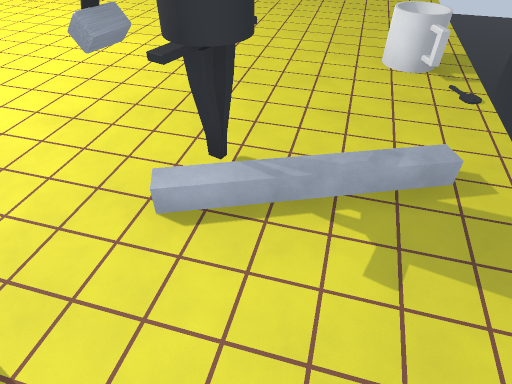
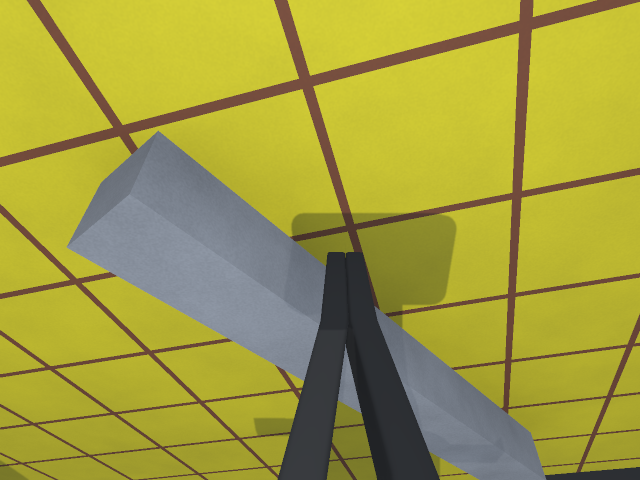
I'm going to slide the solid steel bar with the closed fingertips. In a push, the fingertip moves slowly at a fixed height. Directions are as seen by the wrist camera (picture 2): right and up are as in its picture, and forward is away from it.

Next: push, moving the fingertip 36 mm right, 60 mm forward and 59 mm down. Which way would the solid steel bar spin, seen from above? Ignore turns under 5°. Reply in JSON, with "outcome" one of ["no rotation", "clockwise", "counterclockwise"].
{"outcome": "no rotation"}

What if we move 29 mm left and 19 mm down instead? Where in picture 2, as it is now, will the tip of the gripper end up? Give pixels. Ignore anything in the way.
(241, 333)

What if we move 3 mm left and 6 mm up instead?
(333, 249)
